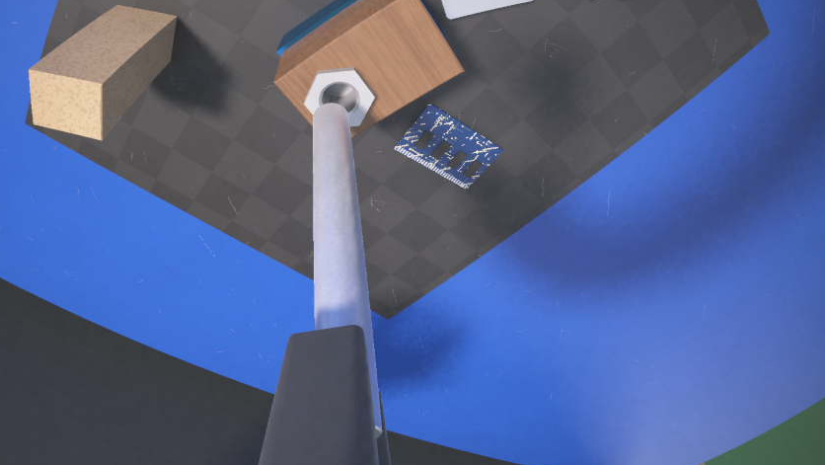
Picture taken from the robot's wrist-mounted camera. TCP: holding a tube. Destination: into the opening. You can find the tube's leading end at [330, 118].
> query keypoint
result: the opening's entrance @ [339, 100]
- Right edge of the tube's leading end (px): [348, 117]
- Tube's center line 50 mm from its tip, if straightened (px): [332, 184]
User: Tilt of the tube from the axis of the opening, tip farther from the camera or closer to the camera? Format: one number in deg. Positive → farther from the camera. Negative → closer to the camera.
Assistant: -6
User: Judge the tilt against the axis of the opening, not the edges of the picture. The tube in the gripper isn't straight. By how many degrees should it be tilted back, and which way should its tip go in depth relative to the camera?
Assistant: 6°, tip away from the camera
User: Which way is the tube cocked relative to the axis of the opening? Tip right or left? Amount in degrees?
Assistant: Left, 1 degree
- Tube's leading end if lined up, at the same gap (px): [340, 116]
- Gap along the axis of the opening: 16.5 mm
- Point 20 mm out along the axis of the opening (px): [340, 119]
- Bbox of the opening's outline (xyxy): [321, 84, 357, 116]
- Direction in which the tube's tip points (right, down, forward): [-0.04, -0.76, 0.65]
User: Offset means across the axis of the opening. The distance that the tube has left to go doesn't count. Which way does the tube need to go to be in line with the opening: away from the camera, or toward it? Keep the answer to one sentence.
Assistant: It needs to go toward the camera.
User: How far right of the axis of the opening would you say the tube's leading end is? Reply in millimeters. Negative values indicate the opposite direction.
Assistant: -3.9
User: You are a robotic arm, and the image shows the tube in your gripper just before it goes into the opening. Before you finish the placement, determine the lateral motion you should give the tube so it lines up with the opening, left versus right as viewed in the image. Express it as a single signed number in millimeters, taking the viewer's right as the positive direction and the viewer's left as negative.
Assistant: +3.9 mm
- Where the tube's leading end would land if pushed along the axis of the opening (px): [330, 102]
